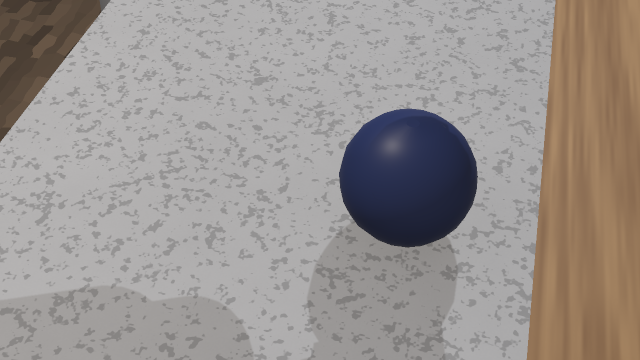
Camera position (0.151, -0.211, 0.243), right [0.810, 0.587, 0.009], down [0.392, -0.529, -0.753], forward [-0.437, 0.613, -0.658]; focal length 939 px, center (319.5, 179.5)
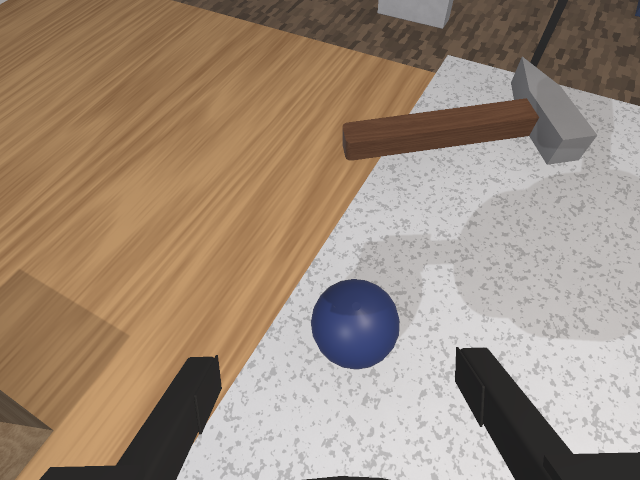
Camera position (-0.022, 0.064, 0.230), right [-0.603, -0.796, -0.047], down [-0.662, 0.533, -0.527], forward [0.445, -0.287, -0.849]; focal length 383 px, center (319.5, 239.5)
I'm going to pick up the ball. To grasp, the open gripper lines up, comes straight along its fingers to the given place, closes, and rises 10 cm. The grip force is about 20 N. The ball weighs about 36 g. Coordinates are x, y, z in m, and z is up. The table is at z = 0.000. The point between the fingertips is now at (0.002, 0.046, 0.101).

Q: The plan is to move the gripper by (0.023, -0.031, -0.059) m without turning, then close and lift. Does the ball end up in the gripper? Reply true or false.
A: false

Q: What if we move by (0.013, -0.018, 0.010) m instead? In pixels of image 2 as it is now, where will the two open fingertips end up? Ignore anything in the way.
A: (239, 300) and (470, 291)

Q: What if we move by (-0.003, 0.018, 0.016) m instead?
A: (153, 405) and (432, 397)

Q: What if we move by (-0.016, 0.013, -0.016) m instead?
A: (222, 445) and (451, 439)

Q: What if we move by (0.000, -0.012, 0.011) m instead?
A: (243, 340) and (490, 331)
